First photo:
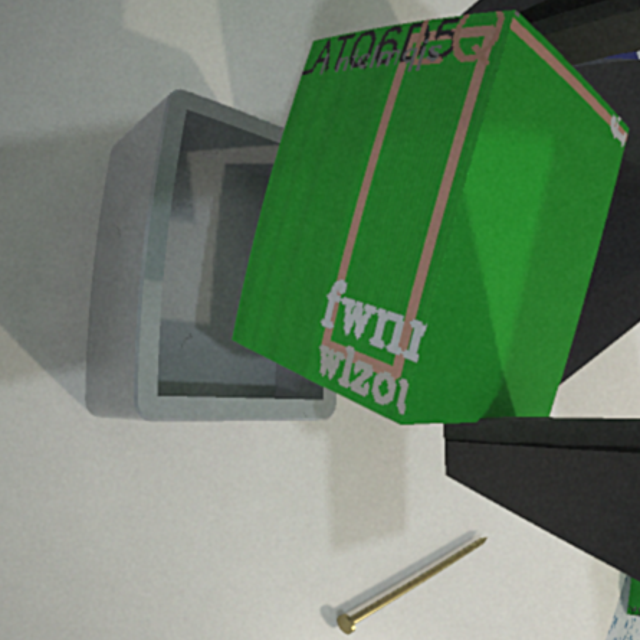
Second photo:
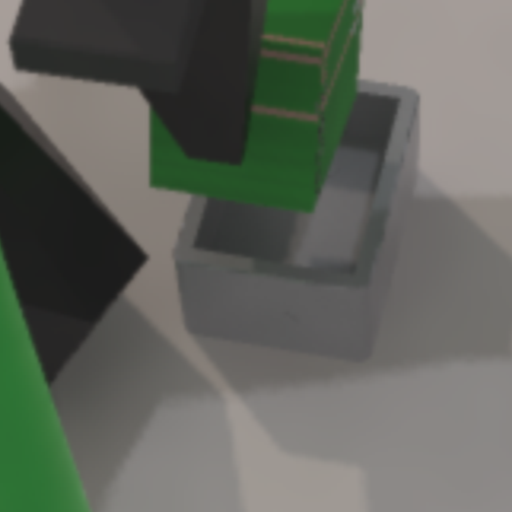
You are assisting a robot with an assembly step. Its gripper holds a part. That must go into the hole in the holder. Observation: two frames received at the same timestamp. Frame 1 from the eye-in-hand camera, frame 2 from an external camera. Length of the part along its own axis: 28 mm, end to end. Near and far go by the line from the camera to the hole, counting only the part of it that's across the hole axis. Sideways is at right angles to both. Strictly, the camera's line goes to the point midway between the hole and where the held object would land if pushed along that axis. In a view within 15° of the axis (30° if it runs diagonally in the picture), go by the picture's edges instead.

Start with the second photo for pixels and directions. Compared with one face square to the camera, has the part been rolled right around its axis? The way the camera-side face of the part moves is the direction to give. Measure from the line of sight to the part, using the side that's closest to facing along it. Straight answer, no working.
no
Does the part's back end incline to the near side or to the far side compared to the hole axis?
far side
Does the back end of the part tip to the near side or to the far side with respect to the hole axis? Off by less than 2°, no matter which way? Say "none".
far side
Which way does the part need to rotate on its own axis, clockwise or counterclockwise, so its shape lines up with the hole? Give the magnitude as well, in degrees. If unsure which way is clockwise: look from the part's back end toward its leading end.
clockwise, 1°
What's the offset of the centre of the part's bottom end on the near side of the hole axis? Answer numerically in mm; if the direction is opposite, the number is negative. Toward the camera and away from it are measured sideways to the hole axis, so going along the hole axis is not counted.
4
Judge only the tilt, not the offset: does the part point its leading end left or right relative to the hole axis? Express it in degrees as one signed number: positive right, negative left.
-6
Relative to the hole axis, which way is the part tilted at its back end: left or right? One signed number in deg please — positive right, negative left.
6
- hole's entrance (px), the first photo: (254, 260)
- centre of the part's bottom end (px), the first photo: (350, 210)
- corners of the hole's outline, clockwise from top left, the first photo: (186, 109), (334, 164), (323, 400), (157, 396)
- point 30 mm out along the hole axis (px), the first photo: (427, 212)
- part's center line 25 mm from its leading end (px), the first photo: (513, 239)
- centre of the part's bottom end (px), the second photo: (256, 138)
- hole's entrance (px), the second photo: (298, 172)
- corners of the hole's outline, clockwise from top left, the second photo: (245, 73), (400, 98), (354, 274), (192, 248)
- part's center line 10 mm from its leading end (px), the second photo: (258, 82)
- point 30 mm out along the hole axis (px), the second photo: (290, 46)
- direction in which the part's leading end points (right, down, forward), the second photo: [-0.06, 0.69, 0.72]
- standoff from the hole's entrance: 13 mm
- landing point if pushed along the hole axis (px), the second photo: (260, 192)
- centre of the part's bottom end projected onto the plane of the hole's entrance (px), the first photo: (286, 231)
